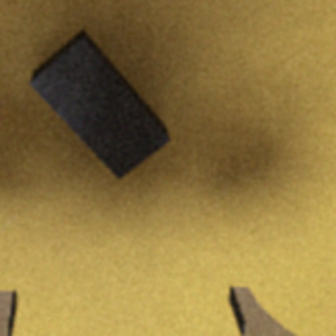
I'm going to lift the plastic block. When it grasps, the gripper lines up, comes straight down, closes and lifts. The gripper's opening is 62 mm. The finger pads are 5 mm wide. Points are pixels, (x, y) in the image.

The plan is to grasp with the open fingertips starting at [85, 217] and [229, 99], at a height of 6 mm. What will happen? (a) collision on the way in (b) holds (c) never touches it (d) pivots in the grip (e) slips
c
